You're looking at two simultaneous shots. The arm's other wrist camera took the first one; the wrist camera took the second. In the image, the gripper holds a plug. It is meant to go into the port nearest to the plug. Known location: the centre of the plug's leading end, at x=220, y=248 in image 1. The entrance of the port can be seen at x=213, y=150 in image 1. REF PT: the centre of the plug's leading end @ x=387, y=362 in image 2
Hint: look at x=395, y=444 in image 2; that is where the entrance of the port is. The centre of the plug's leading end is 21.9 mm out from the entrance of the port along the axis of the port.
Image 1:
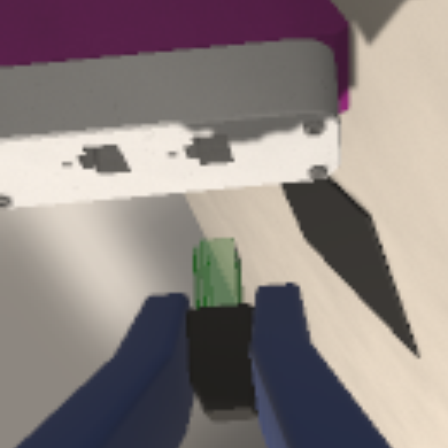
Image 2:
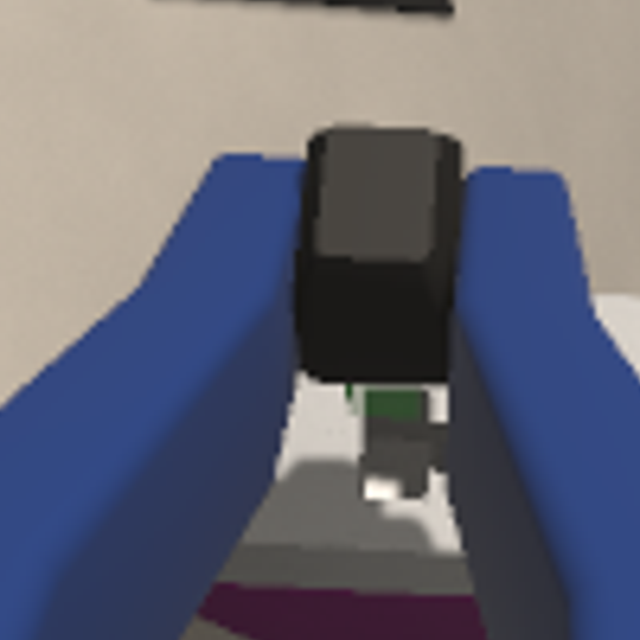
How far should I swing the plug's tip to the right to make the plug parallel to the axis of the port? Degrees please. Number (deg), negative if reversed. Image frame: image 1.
0
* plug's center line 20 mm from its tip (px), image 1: x=226, y=341
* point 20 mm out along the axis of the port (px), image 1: x=218, y=239
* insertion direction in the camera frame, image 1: [-0.08, -0.98, 0.19]
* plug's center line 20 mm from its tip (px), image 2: x=382, y=272
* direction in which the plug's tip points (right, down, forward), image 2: [-0.06, 0.35, 0.93]
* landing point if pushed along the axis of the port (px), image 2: x=392, y=442
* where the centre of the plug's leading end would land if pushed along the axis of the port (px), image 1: x=214, y=150
